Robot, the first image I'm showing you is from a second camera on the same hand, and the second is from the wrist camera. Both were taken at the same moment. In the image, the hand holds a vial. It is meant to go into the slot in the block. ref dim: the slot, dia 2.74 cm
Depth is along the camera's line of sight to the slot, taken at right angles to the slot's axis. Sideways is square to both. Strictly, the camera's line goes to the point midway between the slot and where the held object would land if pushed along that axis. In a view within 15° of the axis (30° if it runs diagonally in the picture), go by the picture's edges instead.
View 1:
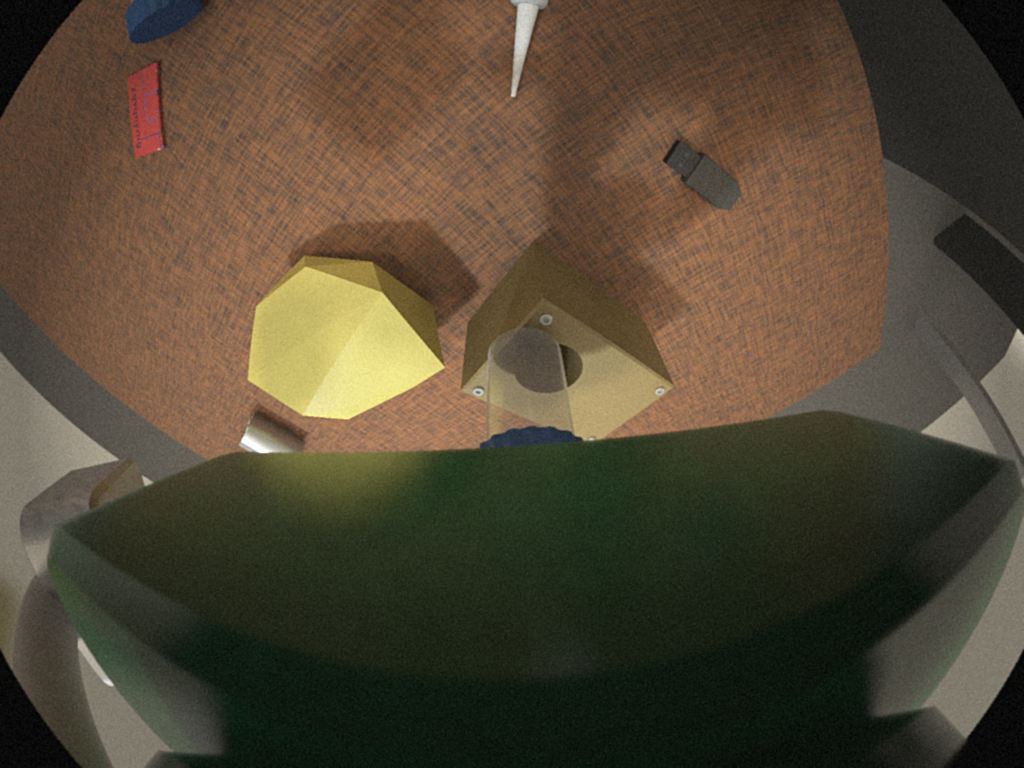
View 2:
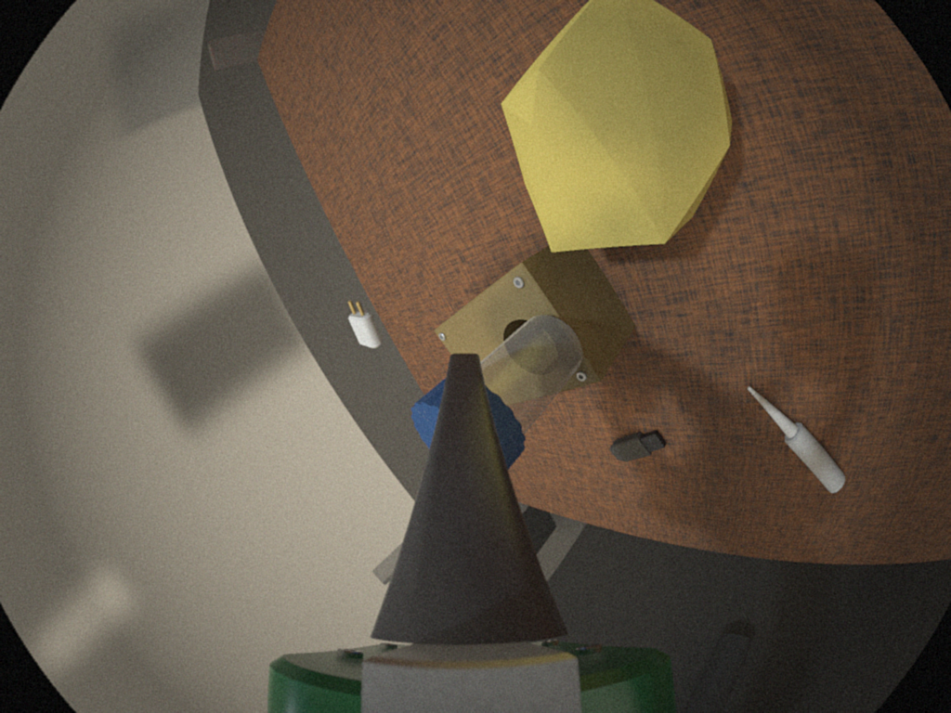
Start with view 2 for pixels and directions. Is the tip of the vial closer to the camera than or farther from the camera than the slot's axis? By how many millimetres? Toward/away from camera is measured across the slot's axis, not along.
13 mm closer
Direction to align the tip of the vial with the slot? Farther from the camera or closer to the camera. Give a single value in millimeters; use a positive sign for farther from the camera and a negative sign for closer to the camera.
13
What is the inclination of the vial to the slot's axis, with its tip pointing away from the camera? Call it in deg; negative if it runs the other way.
0.0
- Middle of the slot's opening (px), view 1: [548, 369]
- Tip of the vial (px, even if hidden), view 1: [524, 354]
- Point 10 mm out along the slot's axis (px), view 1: [551, 388]
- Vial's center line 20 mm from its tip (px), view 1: [527, 395]
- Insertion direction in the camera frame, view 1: [-0.03, -0.73, 0.69]
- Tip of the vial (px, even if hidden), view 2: [552, 344]
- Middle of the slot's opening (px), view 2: [529, 348]
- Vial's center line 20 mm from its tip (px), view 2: [525, 373]
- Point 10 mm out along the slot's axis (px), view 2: [516, 361]
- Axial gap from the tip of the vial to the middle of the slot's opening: 1 mm
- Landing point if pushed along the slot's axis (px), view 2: [554, 342]
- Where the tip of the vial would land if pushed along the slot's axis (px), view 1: [524, 352]
